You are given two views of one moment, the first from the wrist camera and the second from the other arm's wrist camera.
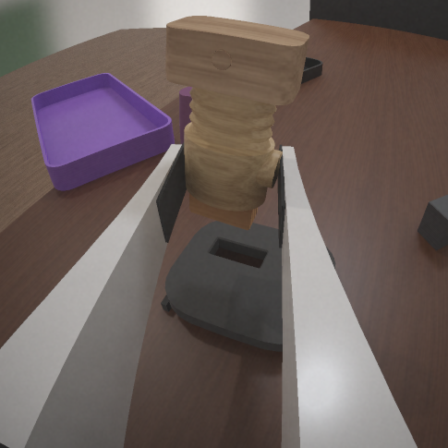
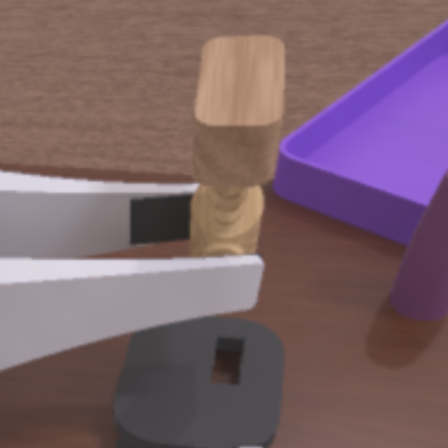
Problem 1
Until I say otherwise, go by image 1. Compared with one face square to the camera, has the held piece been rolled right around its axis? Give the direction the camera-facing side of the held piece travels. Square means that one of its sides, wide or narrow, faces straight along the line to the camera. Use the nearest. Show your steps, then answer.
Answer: Across its lower end, its midline runs from (196, 205) to (251, 222)
Square to the camera, that would run from (193, 211) to (252, 215)
So it's rolled about 19° left
Answer: No

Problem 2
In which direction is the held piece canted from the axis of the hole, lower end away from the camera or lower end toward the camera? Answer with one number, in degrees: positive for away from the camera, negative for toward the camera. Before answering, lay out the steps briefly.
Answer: If it were straight, the held piece would be seen about 48° from end-on
It's seen about 45° from end-on
Its tail end leans 48 - 45 = 3° toward the camera, so its lower end points away from the camera
Answer: +3

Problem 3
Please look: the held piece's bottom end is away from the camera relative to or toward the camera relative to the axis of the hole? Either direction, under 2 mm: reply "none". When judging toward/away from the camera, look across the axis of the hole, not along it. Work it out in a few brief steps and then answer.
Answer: Image 1: lower end at (223, 213), hole at (237, 252)
Image 2: lower end at (217, 290), hole at (227, 359)
Let g be the gap along the axis, d the offset away from image 1's camera, and s the offset to the right in image 1
s ≈ -5.0 mm
In image 1 it looks 15.7 mm out along the axis: 0.66 g + 0.75 d + 0.02 s = 15.7
In image 2 it looks -7.1 mm across the axis (right is positive): 0.89 d + 0.46 s = -7.1
Solving: g = 30.1 mm, d = -5.4 mm
Answer: Toward

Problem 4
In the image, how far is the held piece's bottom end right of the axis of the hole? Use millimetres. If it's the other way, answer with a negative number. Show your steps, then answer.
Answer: Lower end at (223, 213), hole at (237, 252)
Gap along the axis ≈ 29.9 mm
Pushed straight in, it lands at (227, 261)
Its miss has a component of 10.7 px left
Scale that way ≈ 2.14 px/mm
Offset = 10.7 / 2.14 = 5.0 mm
Answer: -5.0

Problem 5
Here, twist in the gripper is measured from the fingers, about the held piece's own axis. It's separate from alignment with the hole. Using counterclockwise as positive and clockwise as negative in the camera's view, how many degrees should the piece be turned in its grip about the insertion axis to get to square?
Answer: +15°

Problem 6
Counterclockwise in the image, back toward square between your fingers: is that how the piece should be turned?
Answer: Yes
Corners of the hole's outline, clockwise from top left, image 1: (218, 237), (267, 251), (259, 267), (208, 252)
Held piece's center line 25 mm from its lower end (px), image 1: (226, 163)
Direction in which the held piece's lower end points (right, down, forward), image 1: [-0.12, 0.79, 0.60]
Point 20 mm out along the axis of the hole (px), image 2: (233, 318)
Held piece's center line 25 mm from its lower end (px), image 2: (224, 232)
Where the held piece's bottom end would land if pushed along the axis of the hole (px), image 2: (210, 353)
